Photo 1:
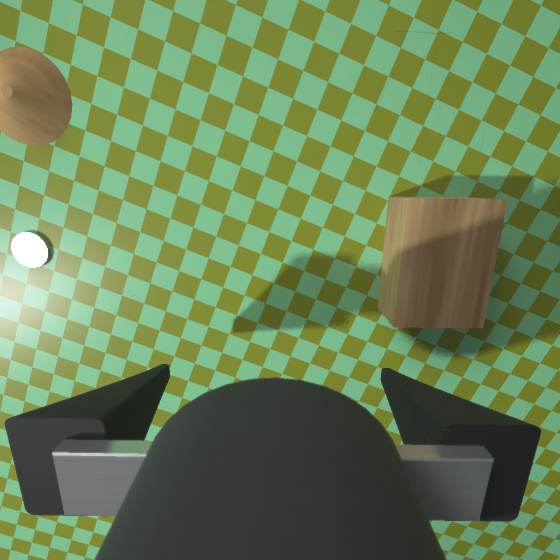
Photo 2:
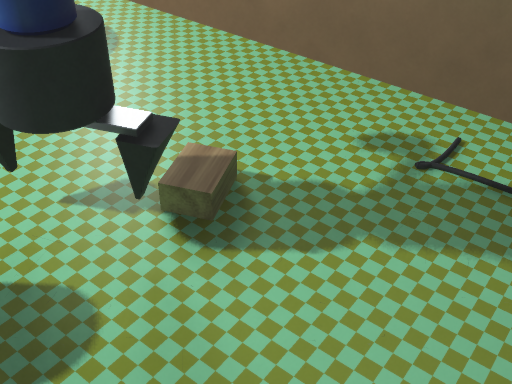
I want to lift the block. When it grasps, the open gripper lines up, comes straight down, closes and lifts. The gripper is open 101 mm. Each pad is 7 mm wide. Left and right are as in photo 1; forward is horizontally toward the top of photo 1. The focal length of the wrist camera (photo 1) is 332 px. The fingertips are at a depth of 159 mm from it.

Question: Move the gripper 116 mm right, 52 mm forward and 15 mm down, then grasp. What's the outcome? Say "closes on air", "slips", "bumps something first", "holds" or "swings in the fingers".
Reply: bumps something first

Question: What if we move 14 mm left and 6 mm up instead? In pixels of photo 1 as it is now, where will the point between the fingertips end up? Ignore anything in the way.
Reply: [244, 379]

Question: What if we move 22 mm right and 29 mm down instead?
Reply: [315, 344]

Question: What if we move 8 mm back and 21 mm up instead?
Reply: [275, 414]

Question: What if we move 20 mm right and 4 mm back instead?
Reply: [318, 379]
